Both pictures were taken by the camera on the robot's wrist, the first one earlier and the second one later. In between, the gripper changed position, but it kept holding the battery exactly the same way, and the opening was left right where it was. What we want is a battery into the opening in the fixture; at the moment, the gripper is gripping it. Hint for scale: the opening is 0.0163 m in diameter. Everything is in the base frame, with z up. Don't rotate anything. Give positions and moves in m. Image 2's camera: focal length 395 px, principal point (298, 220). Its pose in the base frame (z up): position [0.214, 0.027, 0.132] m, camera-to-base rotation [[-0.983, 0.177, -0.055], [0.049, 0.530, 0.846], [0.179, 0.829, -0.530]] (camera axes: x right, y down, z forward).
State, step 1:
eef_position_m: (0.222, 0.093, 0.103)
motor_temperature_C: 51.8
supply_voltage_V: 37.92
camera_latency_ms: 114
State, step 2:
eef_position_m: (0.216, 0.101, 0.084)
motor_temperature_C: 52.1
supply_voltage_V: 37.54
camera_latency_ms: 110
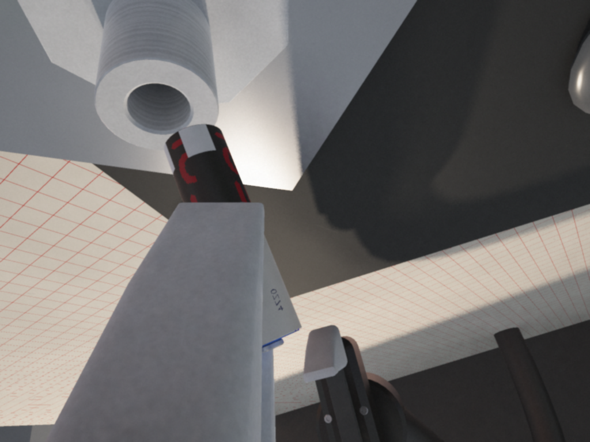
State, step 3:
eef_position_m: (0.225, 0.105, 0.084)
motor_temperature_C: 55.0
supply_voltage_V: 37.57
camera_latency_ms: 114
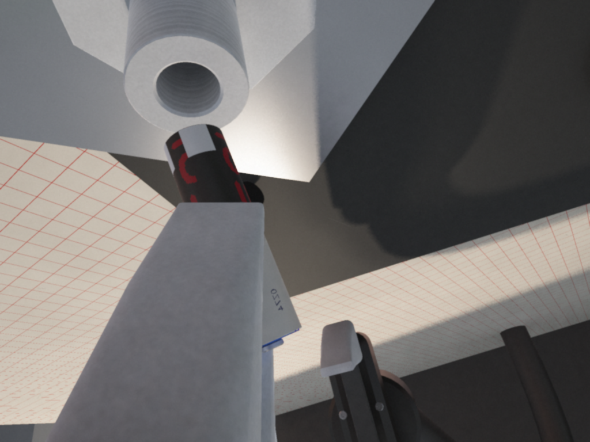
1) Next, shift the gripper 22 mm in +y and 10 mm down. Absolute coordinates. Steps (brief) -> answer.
Now at (0.225, 0.105, 0.084)
Move by (0.000, 0.022, -0.010)
x: 0.225 + 0.000 = 0.225
y: 0.105 + 0.022 = 0.127
z: 0.084 - 0.010 = 0.074
Final answer: (0.225, 0.127, 0.074)
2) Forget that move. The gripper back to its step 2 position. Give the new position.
(0.216, 0.101, 0.084)
